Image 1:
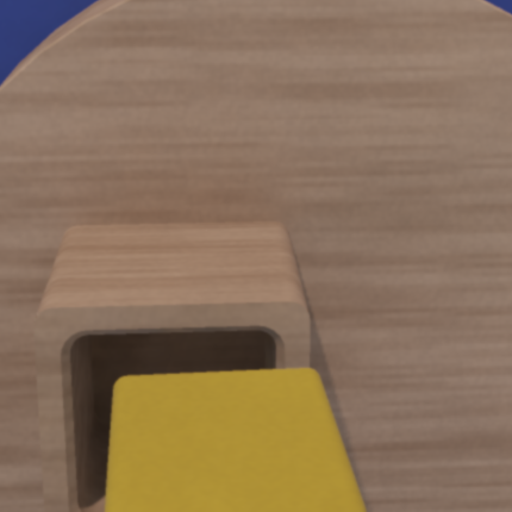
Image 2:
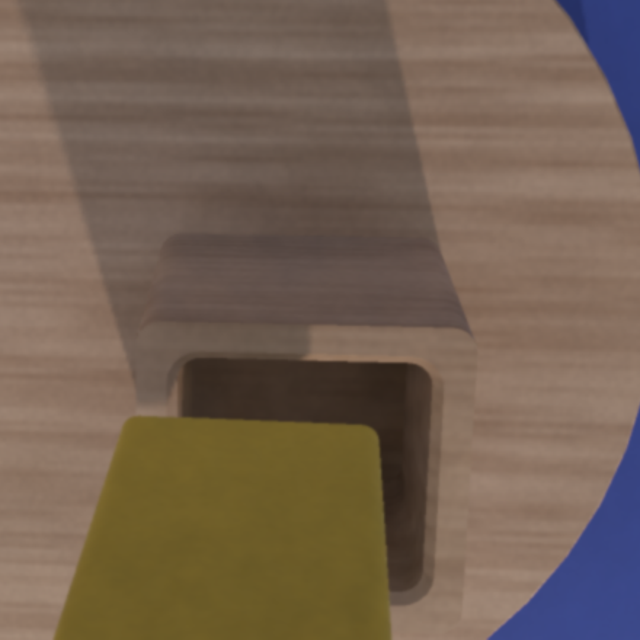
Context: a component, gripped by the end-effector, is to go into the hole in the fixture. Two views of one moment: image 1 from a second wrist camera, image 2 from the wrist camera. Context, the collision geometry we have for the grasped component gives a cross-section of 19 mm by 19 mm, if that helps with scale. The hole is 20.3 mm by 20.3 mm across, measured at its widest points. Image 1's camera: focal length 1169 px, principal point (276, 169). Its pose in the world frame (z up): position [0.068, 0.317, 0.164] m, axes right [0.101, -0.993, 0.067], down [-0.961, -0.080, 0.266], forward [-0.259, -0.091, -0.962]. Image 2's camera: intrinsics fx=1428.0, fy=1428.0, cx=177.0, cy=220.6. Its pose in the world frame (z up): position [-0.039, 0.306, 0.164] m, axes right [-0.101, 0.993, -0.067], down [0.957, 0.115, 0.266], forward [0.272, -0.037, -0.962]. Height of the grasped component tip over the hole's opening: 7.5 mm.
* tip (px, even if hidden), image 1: (218, 462)
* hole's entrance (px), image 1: (175, 429)
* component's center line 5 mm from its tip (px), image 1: (221, 488)
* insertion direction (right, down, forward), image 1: [-0.07, -0.27, 0.96]
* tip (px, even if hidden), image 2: (248, 529)
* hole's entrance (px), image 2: (301, 481)
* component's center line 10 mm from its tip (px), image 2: (240, 601)
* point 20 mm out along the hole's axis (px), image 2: (306, 612)
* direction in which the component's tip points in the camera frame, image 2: [0.10, -0.30, 0.95]
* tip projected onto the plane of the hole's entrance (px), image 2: (250, 485)
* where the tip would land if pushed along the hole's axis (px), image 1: (217, 424)

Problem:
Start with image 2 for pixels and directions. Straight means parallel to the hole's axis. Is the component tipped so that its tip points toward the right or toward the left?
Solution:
Its tip points toward the right.

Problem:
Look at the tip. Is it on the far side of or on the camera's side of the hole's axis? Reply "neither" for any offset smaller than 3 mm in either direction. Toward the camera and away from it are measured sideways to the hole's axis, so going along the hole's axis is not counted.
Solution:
neither

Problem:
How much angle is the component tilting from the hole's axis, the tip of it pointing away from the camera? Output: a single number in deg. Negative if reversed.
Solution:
-2

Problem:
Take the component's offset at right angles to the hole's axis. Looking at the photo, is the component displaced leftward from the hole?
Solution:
Yes

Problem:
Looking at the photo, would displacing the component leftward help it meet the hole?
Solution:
No

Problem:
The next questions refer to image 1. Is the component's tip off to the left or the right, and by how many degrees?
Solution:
The left, 2°

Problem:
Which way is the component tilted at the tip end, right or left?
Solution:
Left
